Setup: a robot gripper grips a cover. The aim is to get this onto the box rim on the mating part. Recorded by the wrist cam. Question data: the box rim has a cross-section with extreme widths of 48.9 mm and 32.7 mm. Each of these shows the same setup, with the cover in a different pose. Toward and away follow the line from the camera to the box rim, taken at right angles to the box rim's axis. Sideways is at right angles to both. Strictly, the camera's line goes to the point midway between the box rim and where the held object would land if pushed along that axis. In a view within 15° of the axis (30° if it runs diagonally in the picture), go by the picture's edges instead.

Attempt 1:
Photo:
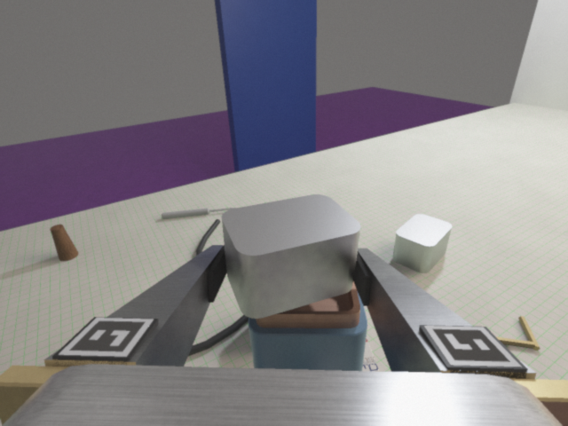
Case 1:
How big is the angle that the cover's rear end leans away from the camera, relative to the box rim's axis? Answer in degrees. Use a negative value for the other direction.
0
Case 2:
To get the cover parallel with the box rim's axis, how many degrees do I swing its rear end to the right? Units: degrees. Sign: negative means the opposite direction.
-3
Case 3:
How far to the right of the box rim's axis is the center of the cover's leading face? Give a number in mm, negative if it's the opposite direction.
-8.7
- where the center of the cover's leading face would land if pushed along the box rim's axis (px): (289, 289)

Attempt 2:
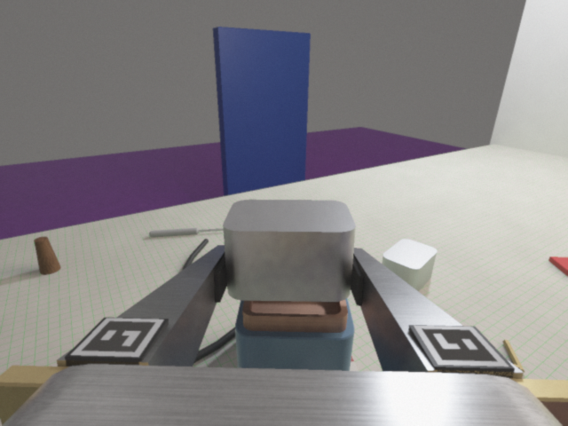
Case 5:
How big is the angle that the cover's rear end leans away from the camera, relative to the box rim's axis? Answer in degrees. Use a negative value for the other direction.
2
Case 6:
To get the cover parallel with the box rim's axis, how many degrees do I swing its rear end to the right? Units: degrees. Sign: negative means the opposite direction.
1
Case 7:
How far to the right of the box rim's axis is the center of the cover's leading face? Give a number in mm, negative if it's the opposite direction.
-3.2
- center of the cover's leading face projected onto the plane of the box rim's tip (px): (288, 295)

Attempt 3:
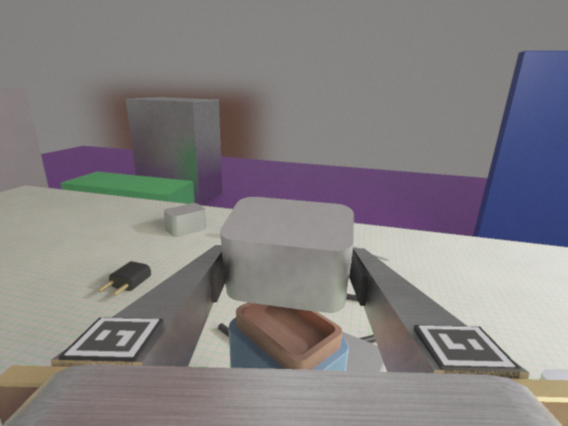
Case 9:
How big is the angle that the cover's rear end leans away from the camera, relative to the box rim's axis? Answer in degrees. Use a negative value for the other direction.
-9
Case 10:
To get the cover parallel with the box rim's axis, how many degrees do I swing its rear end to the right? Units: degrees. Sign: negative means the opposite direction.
1
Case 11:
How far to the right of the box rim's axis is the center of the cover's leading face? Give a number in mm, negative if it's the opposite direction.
0.1
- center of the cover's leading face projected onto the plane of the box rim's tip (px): (287, 316)

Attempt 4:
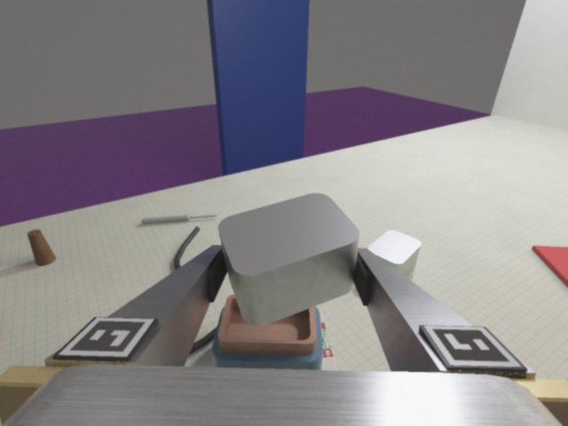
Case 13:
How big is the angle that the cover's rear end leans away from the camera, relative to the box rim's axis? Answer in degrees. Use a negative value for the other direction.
-8
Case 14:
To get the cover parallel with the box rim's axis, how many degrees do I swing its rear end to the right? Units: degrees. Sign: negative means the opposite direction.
3
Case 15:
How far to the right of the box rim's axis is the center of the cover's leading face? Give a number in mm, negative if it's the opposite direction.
10.6
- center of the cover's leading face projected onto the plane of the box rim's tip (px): (288, 315)

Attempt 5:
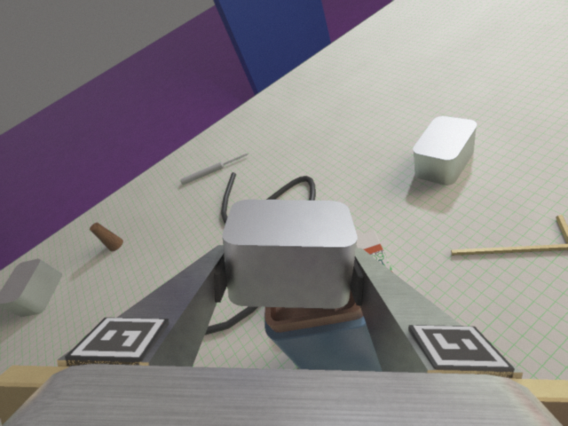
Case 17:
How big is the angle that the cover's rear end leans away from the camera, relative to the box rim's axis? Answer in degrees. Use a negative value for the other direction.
10
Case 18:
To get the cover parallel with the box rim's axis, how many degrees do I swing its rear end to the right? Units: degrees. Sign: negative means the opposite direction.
-25
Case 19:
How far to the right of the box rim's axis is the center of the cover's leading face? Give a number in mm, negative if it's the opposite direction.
-6.4
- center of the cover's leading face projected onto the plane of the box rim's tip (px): (296, 291)

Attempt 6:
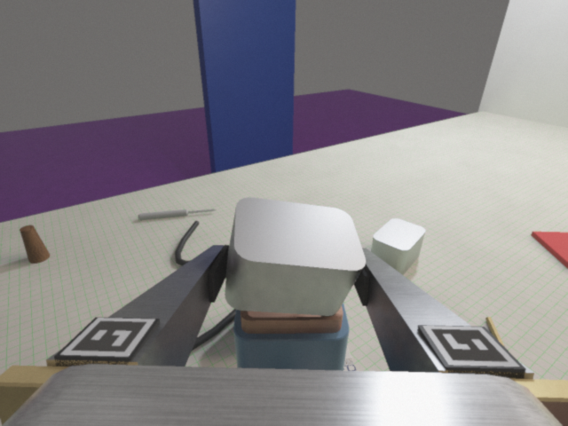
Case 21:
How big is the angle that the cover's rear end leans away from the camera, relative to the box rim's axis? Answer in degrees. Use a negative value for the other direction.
-10
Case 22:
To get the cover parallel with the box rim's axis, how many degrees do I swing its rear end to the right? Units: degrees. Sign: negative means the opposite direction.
-13
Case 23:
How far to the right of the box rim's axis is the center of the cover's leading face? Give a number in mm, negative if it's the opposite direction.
-4.4
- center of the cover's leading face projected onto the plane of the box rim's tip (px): (282, 295)

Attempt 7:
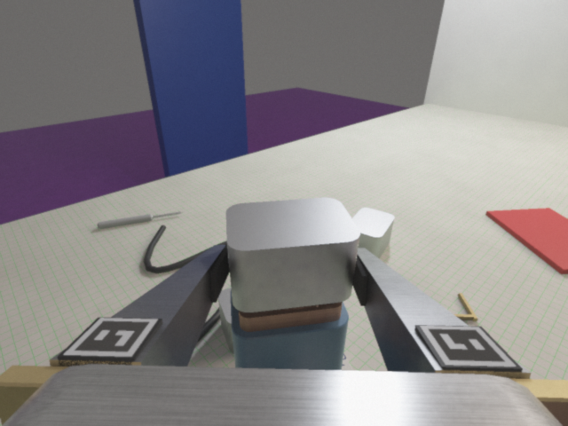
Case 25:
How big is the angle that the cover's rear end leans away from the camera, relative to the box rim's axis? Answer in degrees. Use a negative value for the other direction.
0
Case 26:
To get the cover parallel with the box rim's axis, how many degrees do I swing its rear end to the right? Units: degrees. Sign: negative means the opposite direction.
0
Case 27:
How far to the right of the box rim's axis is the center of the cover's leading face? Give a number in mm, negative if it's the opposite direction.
0.6
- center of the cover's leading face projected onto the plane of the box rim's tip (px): (288, 288)

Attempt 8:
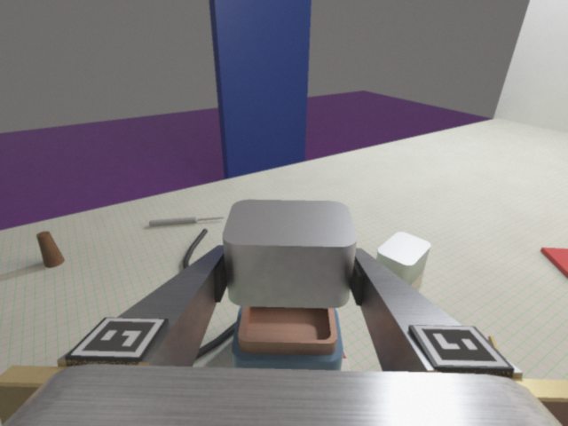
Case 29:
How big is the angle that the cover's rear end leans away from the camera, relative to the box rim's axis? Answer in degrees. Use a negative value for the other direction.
0
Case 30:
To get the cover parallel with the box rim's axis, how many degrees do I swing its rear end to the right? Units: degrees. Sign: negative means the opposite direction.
0
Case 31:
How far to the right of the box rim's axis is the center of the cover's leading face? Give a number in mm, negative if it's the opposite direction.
0.0
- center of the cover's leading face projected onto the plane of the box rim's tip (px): (288, 316)
